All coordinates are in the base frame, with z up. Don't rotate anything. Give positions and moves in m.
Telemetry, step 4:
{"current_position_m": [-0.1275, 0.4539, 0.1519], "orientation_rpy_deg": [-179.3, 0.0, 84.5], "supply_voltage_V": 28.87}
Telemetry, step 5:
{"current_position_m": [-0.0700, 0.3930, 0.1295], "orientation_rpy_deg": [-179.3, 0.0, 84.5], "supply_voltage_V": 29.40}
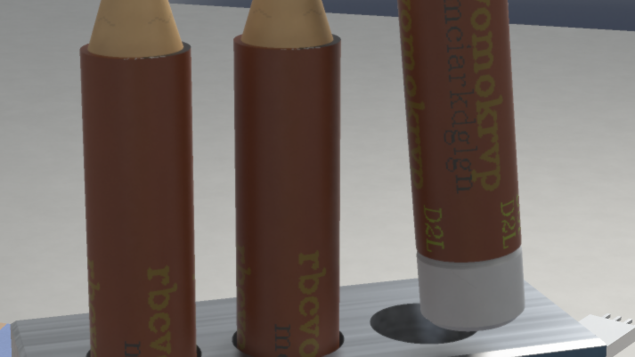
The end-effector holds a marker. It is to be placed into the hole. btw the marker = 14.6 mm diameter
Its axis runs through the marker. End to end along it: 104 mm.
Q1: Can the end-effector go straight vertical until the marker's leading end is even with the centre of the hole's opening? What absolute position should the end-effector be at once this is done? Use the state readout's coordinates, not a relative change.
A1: [-0.0700, 0.3930, 0.1249]
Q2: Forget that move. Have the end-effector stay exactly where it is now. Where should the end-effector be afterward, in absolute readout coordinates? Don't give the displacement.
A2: [-0.0700, 0.3930, 0.1295]
